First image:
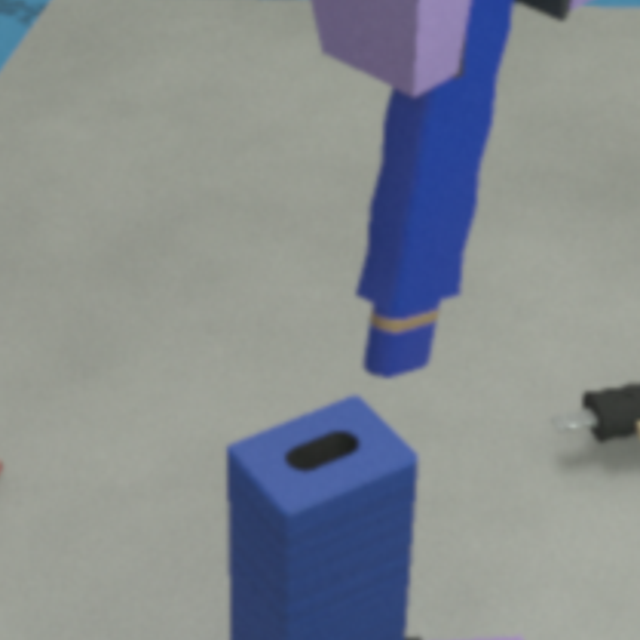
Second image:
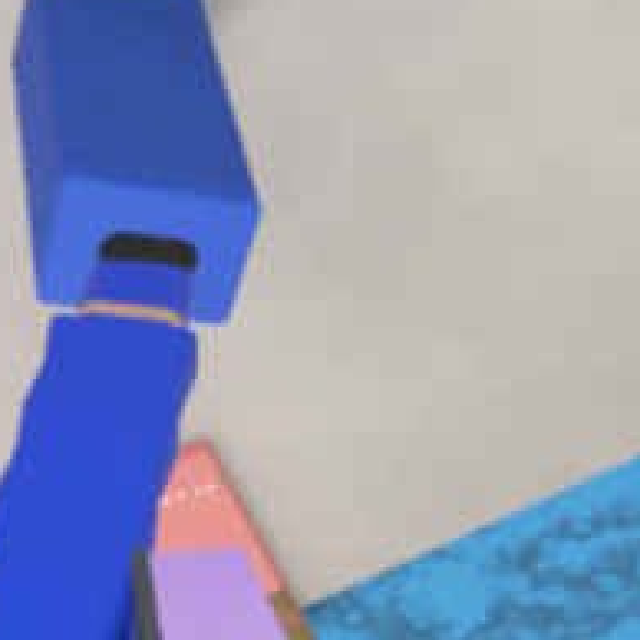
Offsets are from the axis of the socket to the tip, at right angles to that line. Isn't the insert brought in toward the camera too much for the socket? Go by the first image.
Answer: Yes
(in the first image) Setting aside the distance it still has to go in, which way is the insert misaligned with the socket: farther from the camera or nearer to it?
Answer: Nearer
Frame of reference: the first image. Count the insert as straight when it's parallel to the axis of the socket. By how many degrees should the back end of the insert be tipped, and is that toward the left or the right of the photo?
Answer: 7°, toward the left.
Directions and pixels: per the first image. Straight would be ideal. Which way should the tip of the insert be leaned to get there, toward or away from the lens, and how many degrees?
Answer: Away from the lens, 16°
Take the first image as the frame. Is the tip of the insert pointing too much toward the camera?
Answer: Yes
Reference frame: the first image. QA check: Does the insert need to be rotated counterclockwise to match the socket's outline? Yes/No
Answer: No
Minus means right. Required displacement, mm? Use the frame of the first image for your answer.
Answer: 8.3 mm
